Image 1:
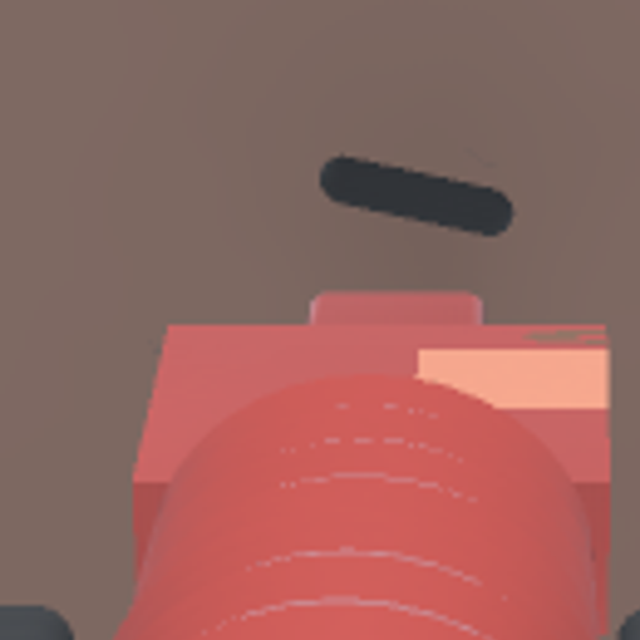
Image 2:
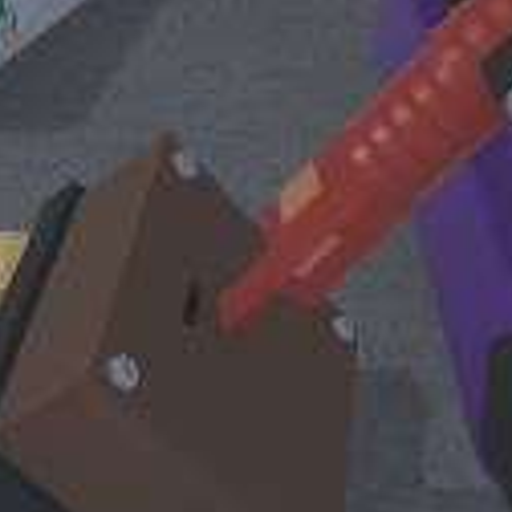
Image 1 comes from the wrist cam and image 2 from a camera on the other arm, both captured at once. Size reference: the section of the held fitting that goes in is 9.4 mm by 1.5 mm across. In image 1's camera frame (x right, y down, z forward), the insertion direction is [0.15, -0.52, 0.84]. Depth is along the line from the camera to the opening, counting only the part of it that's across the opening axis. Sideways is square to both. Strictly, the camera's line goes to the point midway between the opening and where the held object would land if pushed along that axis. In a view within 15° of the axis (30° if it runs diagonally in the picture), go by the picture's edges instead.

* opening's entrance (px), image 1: (416, 196)
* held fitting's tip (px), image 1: (397, 305)
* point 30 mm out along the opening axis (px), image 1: (308, 439)
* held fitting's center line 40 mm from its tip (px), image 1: (371, 568)
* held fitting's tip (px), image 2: (223, 316)
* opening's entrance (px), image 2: (192, 305)
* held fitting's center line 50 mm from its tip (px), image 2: (432, 115)
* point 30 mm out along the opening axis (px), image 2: (327, 219)
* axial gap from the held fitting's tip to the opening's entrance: 3 mm
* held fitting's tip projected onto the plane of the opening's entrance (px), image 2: (212, 323)
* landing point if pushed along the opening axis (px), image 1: (406, 285)

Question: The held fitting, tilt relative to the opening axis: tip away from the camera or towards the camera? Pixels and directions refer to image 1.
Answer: away

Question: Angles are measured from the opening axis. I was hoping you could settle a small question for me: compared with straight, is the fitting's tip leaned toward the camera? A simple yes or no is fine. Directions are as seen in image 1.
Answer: No

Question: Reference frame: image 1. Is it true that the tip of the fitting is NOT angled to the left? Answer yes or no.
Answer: no

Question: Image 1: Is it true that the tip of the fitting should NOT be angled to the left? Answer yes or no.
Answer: yes

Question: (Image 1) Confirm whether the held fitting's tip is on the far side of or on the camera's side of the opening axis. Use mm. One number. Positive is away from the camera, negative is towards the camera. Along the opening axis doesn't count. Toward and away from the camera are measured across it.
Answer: 5

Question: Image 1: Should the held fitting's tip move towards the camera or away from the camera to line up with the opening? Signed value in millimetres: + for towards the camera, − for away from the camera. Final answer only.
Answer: 5

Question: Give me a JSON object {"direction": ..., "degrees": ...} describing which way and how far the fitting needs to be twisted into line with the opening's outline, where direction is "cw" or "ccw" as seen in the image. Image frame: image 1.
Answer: {"direction": "cw", "degrees": 10.4}

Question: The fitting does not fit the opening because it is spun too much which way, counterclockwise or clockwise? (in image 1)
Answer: counterclockwise

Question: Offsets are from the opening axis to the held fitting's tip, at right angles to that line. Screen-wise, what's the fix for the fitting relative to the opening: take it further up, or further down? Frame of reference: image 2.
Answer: Take it further up on the screen.

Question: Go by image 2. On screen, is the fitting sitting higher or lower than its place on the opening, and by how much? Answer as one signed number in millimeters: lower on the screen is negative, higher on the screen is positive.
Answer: -5 mm
